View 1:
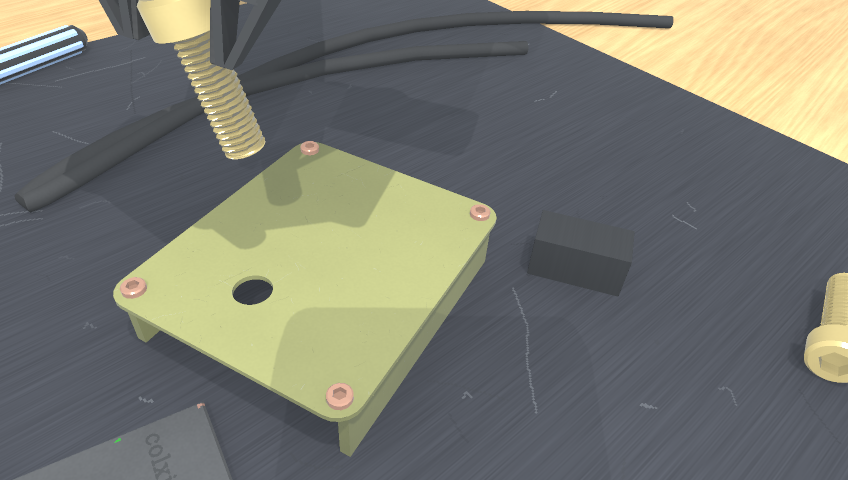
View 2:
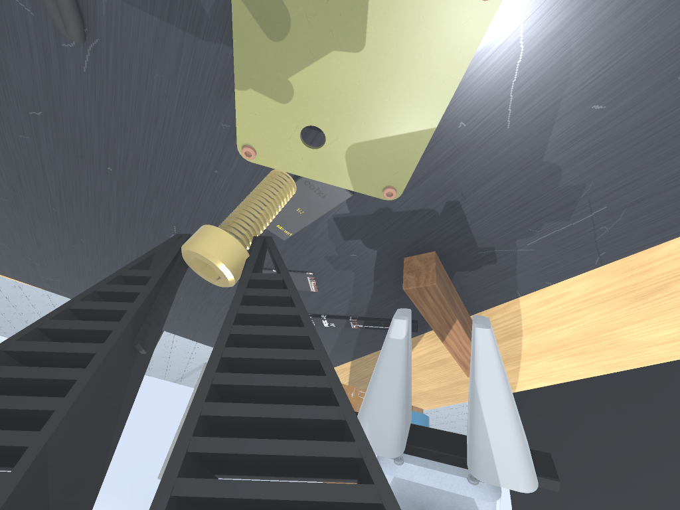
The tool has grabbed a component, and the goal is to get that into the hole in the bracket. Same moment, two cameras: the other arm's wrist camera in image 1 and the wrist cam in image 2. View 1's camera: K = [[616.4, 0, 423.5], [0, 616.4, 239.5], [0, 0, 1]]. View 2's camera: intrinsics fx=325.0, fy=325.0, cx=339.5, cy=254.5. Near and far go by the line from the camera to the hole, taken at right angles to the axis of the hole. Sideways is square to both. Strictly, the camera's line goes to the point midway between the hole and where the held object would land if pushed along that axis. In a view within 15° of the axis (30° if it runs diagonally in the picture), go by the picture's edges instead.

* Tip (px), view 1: [245, 148]
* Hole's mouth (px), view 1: [252, 289]
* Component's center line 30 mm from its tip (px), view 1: [187, 20]
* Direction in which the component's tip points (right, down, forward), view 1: [0.22, 0.77, 0.60]
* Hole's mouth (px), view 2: [312, 137]
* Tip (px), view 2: [283, 182]
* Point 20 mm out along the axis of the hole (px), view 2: [301, 168]
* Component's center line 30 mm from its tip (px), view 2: [222, 251]
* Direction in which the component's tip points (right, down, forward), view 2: [0.43, -0.71, 0.56]
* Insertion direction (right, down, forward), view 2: [0.15, -0.78, 0.60]
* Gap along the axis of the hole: 38.4 mm
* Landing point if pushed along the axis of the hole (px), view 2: [309, 116]
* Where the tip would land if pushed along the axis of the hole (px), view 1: [265, 266]

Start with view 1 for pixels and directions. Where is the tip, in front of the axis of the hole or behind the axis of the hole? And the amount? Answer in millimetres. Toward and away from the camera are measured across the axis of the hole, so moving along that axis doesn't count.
Behind, 7.8 mm

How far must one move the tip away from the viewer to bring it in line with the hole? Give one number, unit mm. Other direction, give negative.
-7.8

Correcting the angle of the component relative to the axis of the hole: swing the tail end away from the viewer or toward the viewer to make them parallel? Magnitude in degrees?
Toward, 10°

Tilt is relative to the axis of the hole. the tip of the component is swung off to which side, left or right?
right

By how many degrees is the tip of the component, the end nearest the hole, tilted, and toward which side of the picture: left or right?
13° to the right
